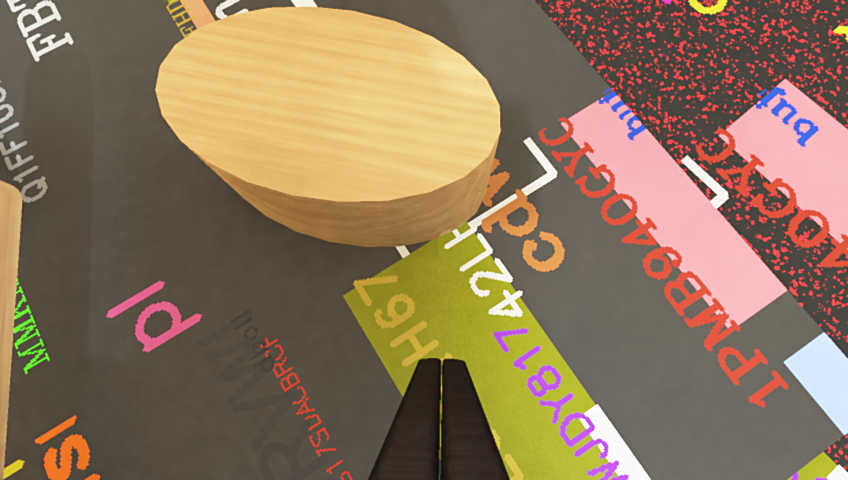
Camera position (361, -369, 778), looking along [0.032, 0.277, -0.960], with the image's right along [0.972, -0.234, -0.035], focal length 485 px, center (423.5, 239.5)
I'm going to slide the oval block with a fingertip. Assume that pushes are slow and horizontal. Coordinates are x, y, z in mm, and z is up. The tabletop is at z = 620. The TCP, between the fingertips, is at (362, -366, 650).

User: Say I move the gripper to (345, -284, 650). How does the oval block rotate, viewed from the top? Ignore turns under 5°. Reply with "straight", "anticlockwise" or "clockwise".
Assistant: straight

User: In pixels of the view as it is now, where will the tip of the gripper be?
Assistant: (320, 105)

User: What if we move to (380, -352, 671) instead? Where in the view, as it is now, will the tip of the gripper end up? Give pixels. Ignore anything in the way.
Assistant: (505, 280)

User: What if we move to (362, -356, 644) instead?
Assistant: (432, 328)

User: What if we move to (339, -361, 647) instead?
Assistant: (352, 369)
